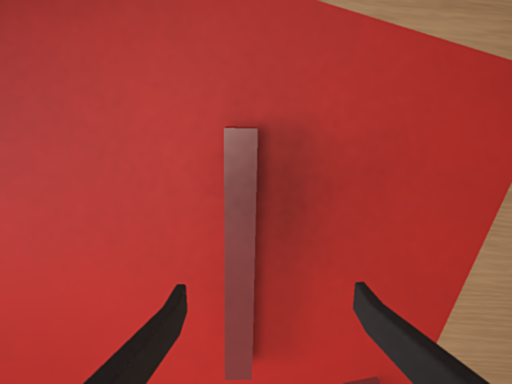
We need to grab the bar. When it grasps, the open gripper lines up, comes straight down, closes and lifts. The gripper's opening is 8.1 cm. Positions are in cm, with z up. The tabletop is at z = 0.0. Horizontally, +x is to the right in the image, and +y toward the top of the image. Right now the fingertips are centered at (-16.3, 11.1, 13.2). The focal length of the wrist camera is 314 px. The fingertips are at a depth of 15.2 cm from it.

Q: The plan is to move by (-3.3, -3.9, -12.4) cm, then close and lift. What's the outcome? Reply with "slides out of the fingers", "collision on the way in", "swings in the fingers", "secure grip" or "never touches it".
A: secure grip
